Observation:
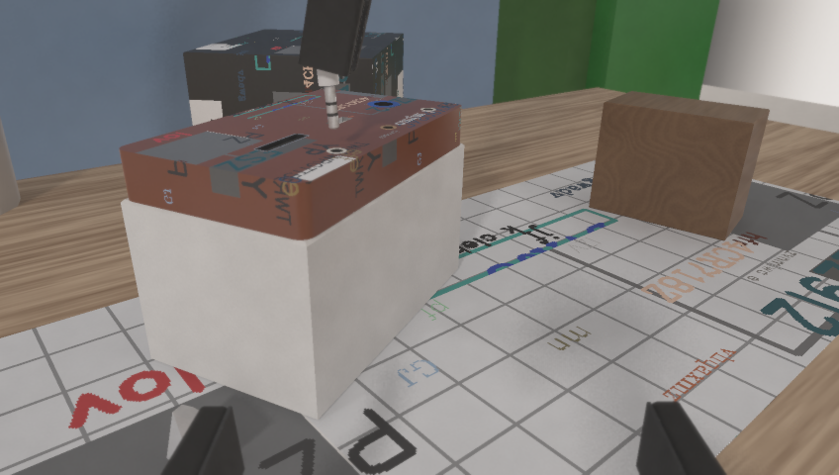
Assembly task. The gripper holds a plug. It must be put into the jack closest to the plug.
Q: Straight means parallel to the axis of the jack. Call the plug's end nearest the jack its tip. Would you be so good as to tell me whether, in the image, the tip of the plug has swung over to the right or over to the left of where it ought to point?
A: It has swung 5° over to the right.
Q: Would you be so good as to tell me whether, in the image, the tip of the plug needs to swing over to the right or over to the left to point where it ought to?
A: It needs to swing 5° over to the left.
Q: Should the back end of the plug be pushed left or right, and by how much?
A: Right, 5°
